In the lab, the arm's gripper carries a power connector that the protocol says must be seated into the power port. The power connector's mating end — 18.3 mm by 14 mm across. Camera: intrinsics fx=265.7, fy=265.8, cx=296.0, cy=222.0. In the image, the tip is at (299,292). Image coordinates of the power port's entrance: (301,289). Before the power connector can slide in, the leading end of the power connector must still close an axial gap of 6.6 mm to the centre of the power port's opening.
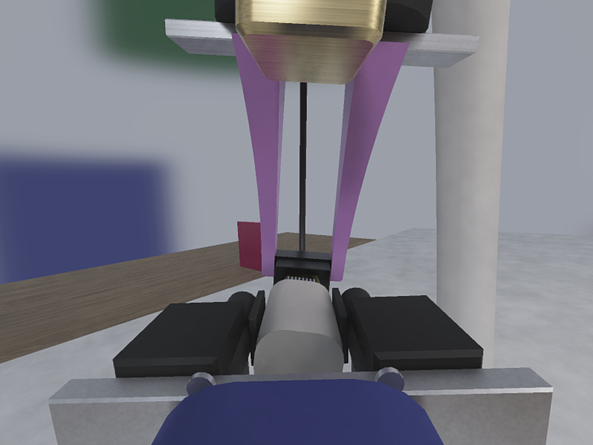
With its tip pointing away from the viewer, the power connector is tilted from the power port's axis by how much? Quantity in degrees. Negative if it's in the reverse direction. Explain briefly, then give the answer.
Tip at (299,292)
30 mm back along its center line: (298,332)
If it were straight, that would be at (297,331)
The difference has a component of 1.4 px away from the viewer
At about 2.89 px/mm, that's 1.4 / 2.89 = 0.5 mm
Its tail end leans asin(0.5 / 30) = 1° that way, so its tip points toward the viewer
Final answer: -1
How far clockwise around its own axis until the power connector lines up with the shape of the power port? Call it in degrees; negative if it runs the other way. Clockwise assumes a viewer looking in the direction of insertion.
-3
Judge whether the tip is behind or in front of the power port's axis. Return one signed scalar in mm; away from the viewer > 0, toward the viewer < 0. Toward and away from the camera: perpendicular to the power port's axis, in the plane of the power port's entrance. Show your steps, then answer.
Tip at (299,292), power port at (301,289)
Gap along the axis ≈ 6.6 mm
Pushed straight in, it lands at (299,286)
Its miss has a component of 3.2 px toward the viewer
Scale that way ≈ 2.08 px/mm
Offset = 3.2 / 2.08 = 1.5 mm
Final answer: -1.5
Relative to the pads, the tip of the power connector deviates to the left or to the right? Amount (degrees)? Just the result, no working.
0°
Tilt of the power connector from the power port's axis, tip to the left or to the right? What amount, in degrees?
left, 1°
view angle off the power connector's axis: 24°
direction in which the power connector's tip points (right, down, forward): [0.02, -0.17, 0.99]
